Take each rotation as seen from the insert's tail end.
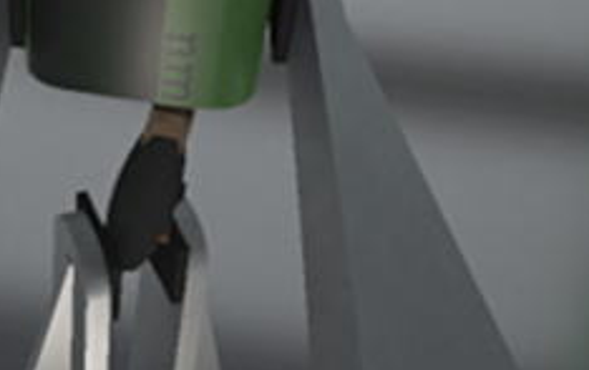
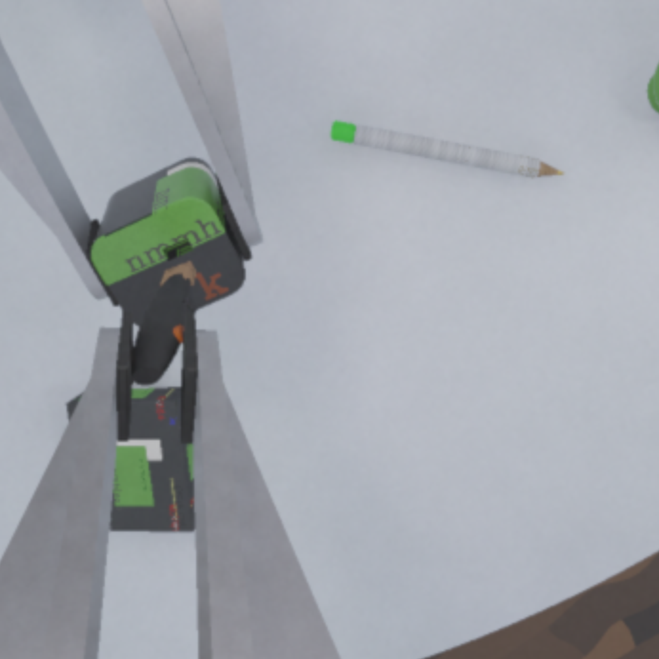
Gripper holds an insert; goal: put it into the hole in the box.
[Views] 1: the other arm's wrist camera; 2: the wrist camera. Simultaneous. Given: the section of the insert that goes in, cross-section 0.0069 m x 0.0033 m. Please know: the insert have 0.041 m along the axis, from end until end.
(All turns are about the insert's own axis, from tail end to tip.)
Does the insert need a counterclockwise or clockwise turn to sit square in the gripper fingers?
Clockwise
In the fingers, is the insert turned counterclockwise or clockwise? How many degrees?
Counterclockwise, 30 deg
